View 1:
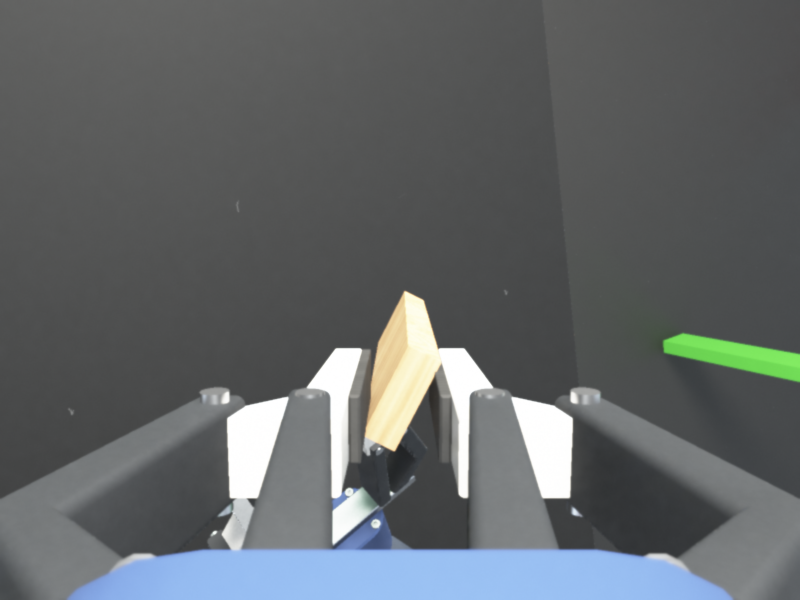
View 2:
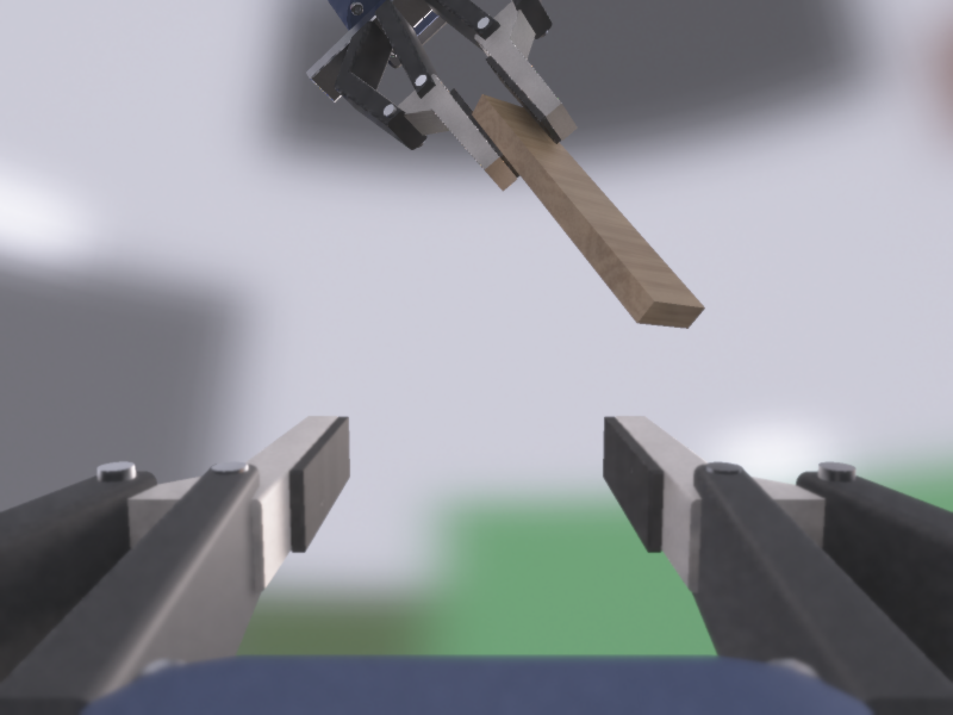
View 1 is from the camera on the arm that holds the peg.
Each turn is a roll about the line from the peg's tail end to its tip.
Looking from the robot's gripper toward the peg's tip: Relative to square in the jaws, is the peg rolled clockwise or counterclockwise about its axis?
clockwise
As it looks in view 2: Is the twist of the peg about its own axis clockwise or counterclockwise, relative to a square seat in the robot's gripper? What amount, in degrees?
counterclockwise, 26.9 degrees
